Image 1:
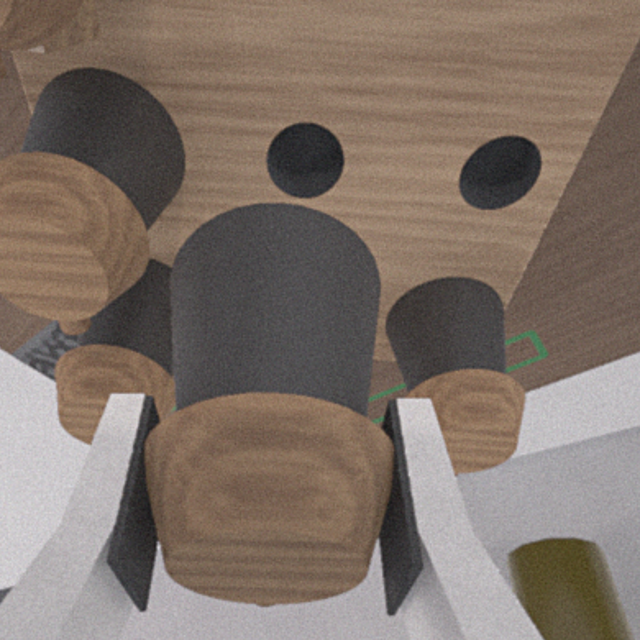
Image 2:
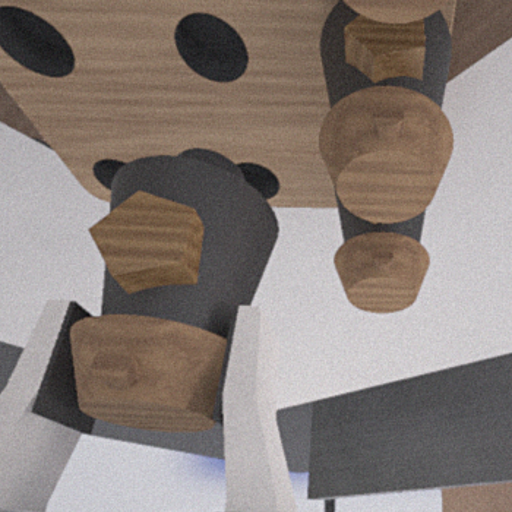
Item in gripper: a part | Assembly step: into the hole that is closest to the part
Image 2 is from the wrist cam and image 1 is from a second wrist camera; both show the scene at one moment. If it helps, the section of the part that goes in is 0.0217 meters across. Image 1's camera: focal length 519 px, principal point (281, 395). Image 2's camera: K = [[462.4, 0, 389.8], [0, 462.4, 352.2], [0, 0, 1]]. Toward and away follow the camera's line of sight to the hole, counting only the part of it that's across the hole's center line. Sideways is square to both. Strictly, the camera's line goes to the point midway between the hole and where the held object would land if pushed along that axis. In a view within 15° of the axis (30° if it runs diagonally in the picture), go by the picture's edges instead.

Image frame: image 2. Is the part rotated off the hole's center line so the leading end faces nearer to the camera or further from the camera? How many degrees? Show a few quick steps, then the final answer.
If it were straight, the part would be seen about 48° from end-on
It's seen about 49° from end-on
Its back end leans 49 - 48 = 1° further from the camera, so its leading end points nearer to the camera
So: nearer, 1°
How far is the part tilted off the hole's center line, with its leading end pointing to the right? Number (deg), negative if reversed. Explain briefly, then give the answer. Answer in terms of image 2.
Leading end at (210, 174)
50 mm back along its center line: (176, 313)
If it were straight, that would be at (183, 313)
The difference has a component of 6.8 px to the left
At about 4.05 px/mm, that's 6.8 / 4.05 = 1.7 mm
Its back end leans asin(1.7 / 50) = 2° that way, so its leading end points to the right
So: 2
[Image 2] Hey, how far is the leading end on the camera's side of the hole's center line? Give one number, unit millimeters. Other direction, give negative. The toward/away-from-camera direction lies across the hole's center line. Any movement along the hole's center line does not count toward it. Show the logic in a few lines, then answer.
Image 2: leading end at (210, 174), hole at (212, 50)
Image 1: leading end at (276, 252), hole at (305, 162)
Let g be the gap along the axis, d the offset away from image 2's camera, and s the offset to the right in image 2
s ≈ 7.2 mm
In image 2 it looks 32.8 mm out along the axis: 0.6 g + 0.8 d - 0.02 s = 32.8
In image 1 it looks 20.3 mm out along the axis: 0.45 g - 0.79 d - 0.41 s = 20.3
Solving: g = 53.5 mm, d = 1.0 mm
So: -1.0
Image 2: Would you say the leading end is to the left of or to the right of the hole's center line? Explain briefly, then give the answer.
Leading end at (210, 174), hole at (212, 50)
Gap along the axis ≈ 53.3 mm
Pushed straight in, it lands at (232, 62)
Its miss has a component of 22.8 px to the right
Scale that way ≈ 3.18 px/mm
Offset = 22.8 / 3.18 = 7.2 mm
So: right
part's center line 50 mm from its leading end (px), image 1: (271, 416)
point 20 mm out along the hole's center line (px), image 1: (303, 196)
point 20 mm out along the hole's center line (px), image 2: (203, 88)
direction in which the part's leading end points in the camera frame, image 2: [0.03, -0.92, 0.40]
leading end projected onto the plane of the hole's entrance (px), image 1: (287, 148)
